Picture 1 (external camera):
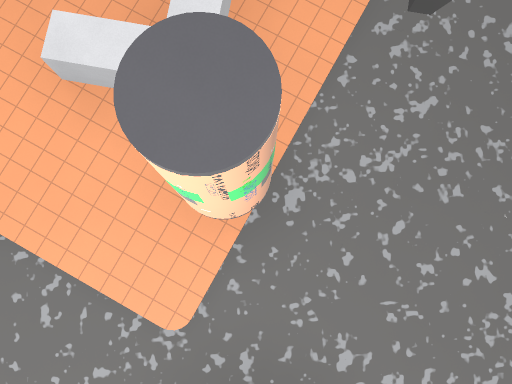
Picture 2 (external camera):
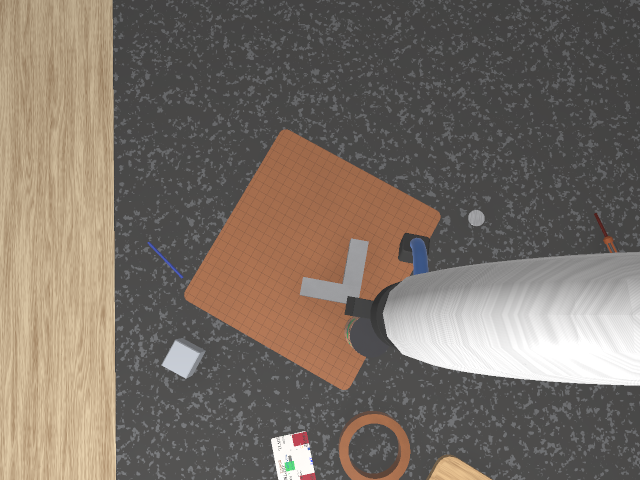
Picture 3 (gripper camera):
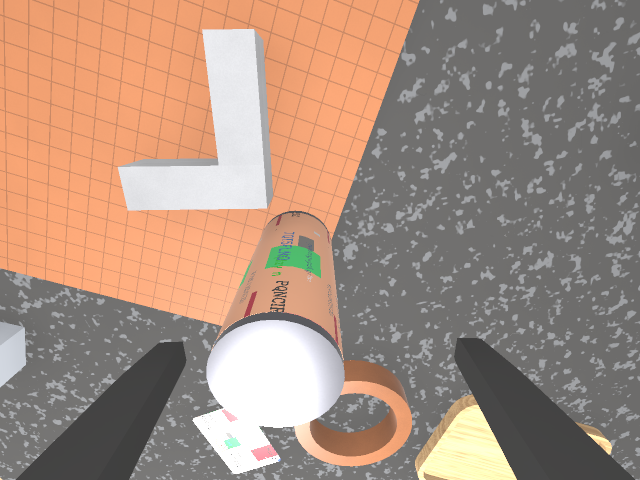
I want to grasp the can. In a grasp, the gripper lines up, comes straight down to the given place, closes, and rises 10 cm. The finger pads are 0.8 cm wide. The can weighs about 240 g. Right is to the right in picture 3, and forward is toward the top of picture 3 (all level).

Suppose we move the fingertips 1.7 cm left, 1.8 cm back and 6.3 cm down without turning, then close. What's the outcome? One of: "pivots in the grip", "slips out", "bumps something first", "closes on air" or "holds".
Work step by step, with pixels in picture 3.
Open fingertips: [202, 292] and [365, 290]
Their height above the table: 9.1 cm
Way in: clear.
The fingers overlap it by 4.3 cm from their tips.
Width at the pads: 5.0 cm
Once gripped, the pads press on it about 15° from head-on.
Weight: about 240 g
Center of mass: [289, 289], 1.3 cm horizontally from the middle of where it's gripped
The pads can hold that.
Answer: holds
